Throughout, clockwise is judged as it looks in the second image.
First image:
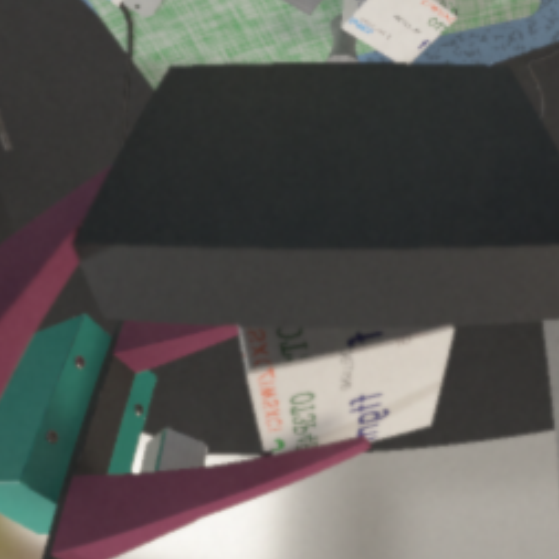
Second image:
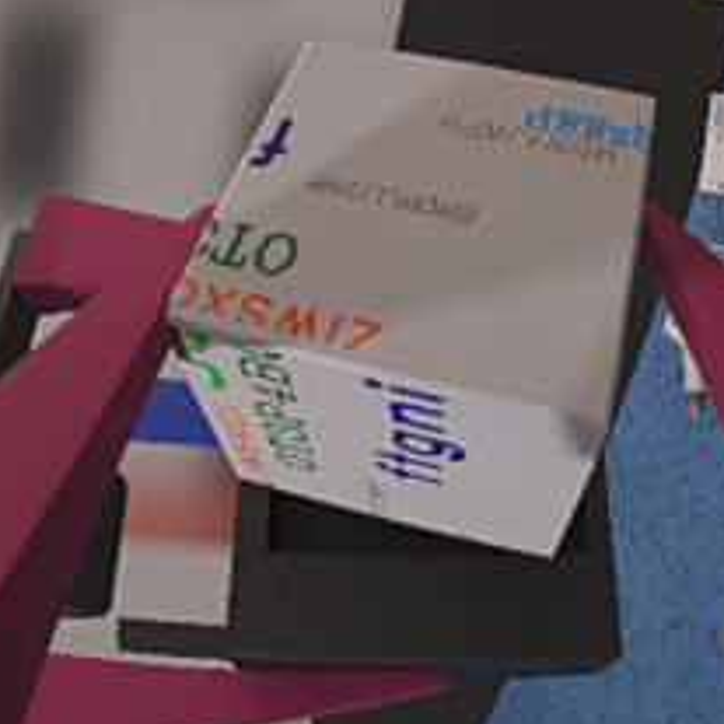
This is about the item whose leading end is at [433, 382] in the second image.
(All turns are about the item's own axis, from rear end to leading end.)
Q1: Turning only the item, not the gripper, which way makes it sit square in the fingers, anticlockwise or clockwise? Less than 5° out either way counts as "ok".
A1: Anticlockwise
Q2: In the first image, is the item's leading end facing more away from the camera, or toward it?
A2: Toward
